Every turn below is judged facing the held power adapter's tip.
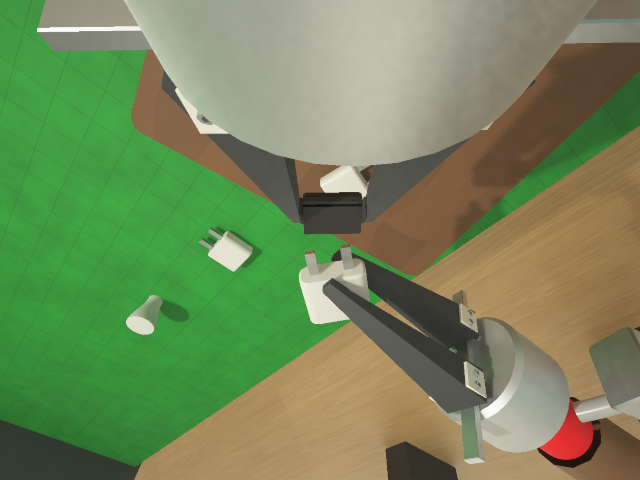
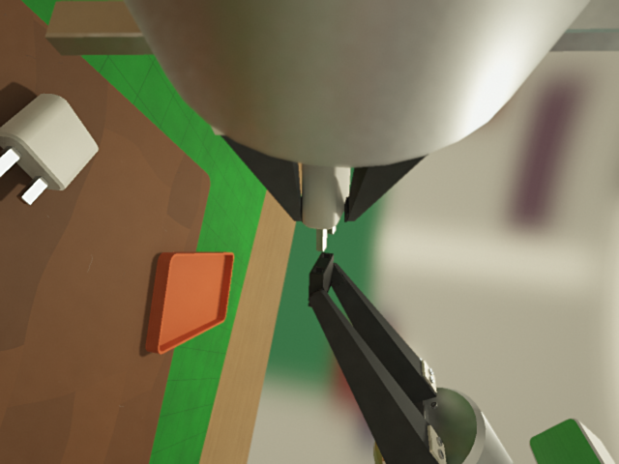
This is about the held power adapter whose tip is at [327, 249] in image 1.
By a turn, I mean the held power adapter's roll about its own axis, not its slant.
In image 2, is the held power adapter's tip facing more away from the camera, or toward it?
away

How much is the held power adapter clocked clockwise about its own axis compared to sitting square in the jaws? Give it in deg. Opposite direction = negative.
-17
